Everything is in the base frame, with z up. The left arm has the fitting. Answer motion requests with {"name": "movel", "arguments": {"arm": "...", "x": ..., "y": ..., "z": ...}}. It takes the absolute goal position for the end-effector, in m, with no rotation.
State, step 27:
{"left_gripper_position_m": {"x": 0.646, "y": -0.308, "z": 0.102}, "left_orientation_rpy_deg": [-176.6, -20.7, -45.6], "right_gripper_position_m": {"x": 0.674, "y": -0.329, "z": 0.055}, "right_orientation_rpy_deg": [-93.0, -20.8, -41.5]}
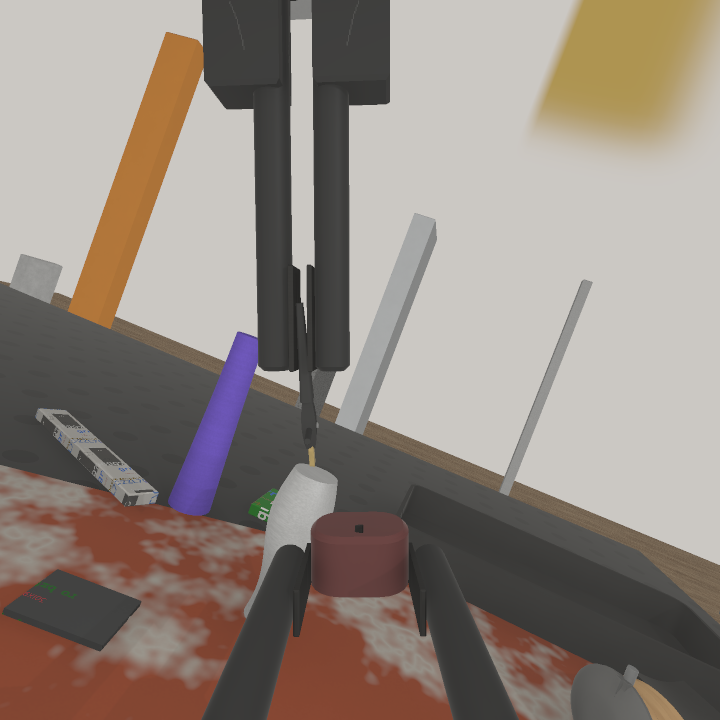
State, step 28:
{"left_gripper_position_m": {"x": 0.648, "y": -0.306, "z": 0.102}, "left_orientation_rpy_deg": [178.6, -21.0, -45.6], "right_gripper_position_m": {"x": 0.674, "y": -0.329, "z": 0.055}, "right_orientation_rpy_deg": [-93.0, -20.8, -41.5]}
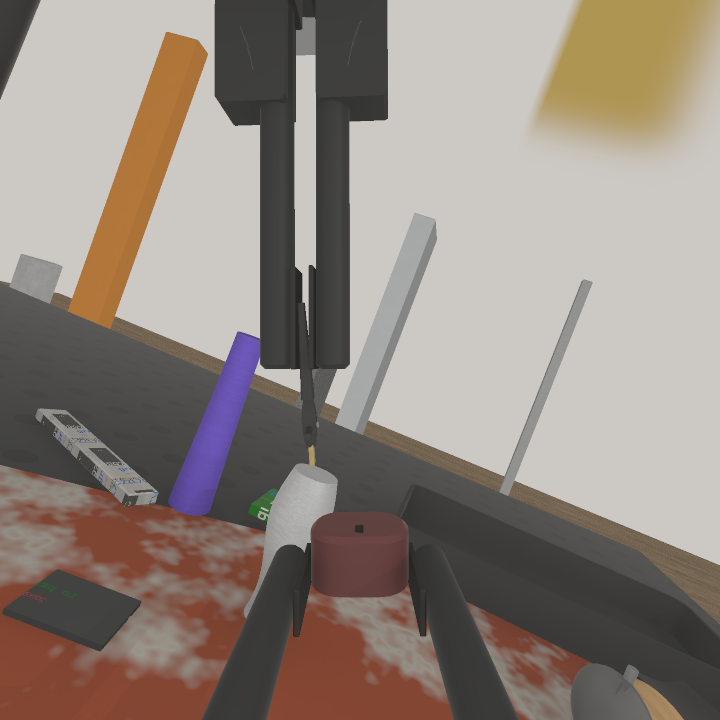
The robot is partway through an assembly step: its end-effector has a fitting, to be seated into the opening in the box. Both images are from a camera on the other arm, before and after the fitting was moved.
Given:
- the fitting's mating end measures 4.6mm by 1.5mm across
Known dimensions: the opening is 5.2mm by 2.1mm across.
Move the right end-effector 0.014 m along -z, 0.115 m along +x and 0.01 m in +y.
{"name": "movel", "arguments": {"arm": "right", "x": 0.789, "y": -0.319, "z": 0.041}}
